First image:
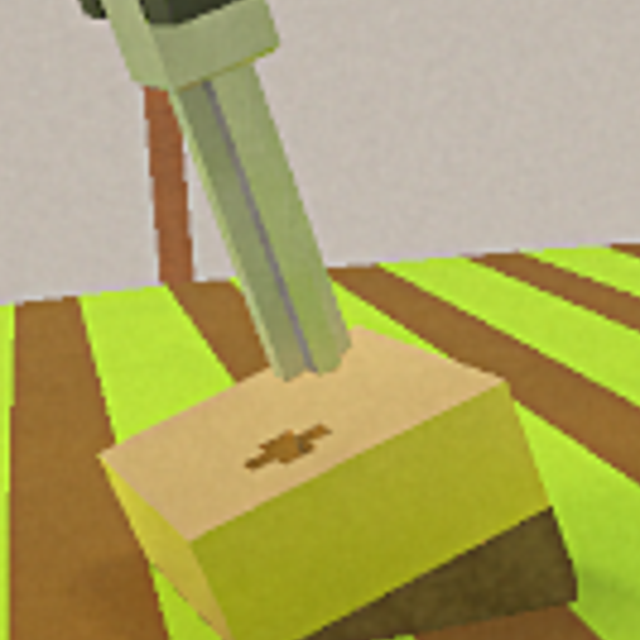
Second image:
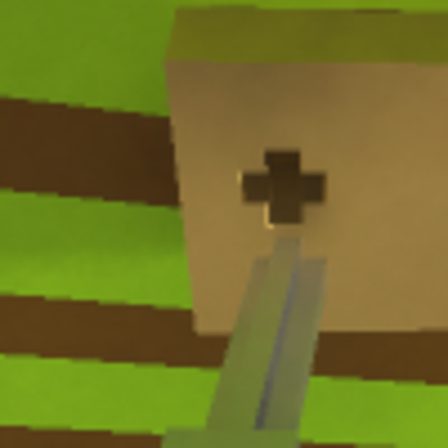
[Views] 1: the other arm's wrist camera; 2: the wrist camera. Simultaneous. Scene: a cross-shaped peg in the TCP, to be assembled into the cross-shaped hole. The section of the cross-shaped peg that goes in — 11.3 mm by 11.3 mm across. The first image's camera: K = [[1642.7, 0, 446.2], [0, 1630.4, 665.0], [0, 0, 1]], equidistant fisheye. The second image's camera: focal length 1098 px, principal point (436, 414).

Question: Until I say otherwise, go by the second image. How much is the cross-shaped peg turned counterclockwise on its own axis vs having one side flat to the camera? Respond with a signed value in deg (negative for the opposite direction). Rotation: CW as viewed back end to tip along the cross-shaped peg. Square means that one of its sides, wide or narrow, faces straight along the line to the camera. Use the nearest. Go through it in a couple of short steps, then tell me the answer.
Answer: Across its tip, its midline runs from (260, 265) to (325, 266)
Square to the camera, that would run from (261, 257) to (324, 274)
So it's rolled about 17° counterclockwise
=> +17

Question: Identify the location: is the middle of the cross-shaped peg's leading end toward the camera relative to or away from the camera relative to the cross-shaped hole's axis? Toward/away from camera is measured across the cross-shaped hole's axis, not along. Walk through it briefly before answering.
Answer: The second image: tip at (293, 265), cross-shaped hole at (284, 188)
The first image: tip at (315, 364), cross-shaped hole at (287, 446)
Let g be the gap along the axis, d the offset away from the second image's camera, and s the offset to the right in the second image
s ≈ 1.7 mm
In the second image it looks 11.7 mm out along the axis: 0.5 g + 0.87 d - 0.01 s = 11.7
In the first image it looks 9.3 mm out along the axis: 0.95 g + 0.05 d + 0.31 s = 9.3
Solving: g = 8.8 mm, d = 8.4 mm
=> Away

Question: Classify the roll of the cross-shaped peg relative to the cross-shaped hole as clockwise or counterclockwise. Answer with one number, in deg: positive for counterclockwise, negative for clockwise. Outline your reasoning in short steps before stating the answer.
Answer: Across its tip, its midline runs from (260, 265) to (325, 266)
Matched to the cross-shaped hole, that would run from (260, 263) to (325, 267)
So it's rolled about 4° counterclockwise
=> +4
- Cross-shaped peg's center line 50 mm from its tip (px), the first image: (196, 39)
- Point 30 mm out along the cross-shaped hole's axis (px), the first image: (206, 256)
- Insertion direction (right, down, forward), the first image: [0.34, 0.82, 0.46]
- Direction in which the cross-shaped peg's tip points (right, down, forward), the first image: [0.28, 0.78, 0.56]
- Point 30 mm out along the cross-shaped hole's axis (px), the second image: (280, 300)
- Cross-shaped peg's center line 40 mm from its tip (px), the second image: (249, 440)
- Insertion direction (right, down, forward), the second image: [-0.09, -0.66, 0.75]
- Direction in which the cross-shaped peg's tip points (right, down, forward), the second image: [0.04, -0.66, 0.75]
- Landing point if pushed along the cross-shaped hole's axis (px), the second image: (293, 235)
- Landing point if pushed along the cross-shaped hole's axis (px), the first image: (337, 418)
